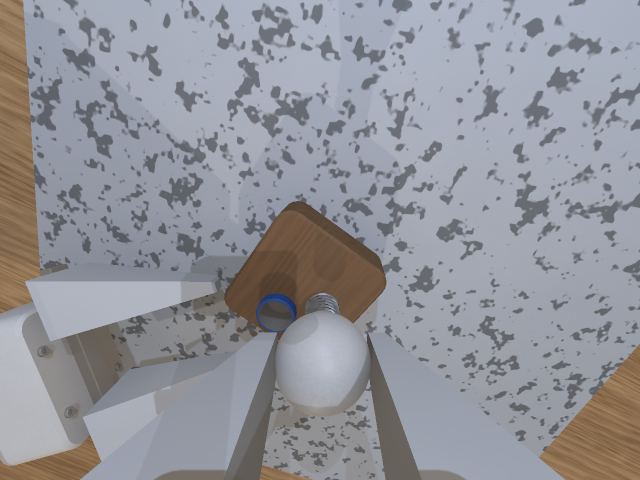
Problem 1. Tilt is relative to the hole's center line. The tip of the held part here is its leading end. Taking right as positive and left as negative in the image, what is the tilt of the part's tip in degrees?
-4°
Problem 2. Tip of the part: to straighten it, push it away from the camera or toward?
Toward
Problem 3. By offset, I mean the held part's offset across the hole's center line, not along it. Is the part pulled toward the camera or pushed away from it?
pulled
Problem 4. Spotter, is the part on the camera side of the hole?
Yes
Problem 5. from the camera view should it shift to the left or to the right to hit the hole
to the left
